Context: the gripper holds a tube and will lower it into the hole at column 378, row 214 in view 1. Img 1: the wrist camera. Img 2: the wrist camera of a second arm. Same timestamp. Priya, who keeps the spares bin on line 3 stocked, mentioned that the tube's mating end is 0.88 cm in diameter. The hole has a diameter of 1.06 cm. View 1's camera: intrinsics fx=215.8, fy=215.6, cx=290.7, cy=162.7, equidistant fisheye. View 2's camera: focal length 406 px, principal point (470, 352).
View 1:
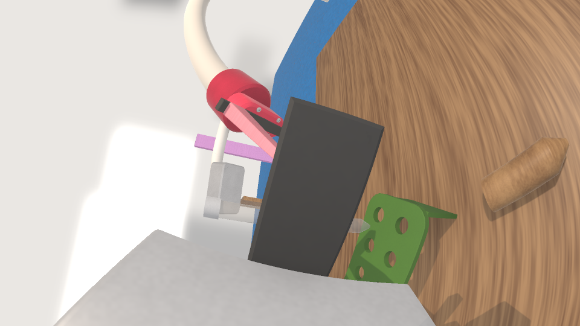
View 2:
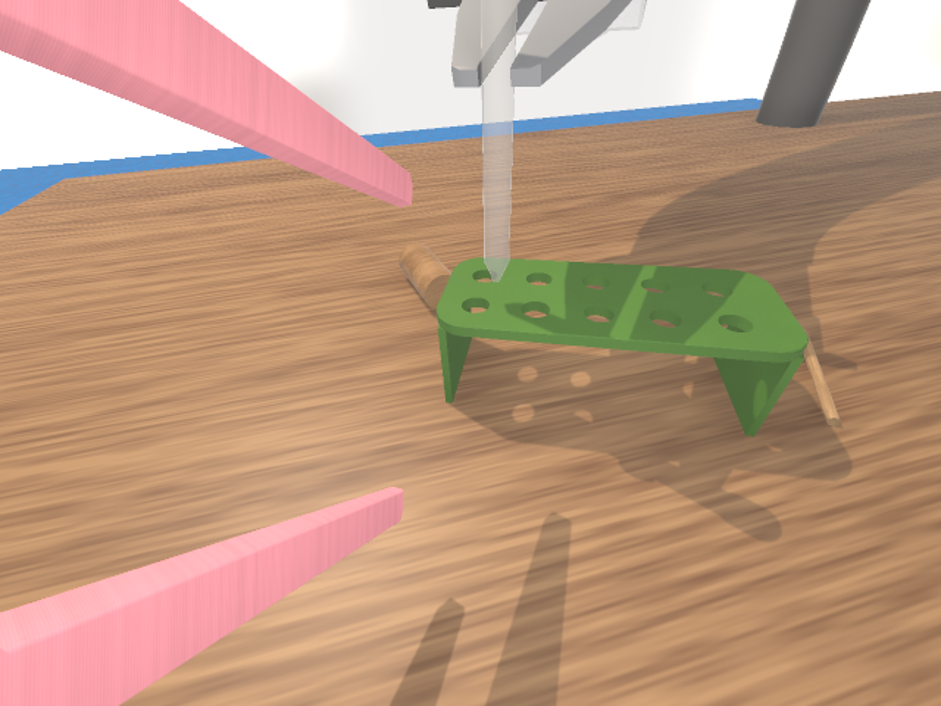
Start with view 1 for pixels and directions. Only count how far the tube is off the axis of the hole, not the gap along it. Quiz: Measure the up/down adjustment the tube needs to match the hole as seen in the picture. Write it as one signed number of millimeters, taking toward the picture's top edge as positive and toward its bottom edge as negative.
+8.1 mm

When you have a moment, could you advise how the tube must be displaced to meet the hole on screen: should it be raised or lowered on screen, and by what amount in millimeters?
Raised, 8.1 mm

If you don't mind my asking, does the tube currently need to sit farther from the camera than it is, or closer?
farther

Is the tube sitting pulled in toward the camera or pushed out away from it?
Pulled in toward the camera, 1.6 mm.
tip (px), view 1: (369, 226)
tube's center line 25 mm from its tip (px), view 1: (336, 224)
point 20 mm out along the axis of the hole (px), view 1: (355, 212)
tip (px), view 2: (496, 280)
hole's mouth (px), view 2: (475, 305)
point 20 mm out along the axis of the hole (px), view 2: (473, 255)
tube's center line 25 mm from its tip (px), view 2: (497, 213)
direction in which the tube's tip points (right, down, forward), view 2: [0.03, 0.76, 0.65]
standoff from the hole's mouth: 8.7 mm
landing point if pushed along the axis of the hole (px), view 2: (496, 300)
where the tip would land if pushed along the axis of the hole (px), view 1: (378, 226)
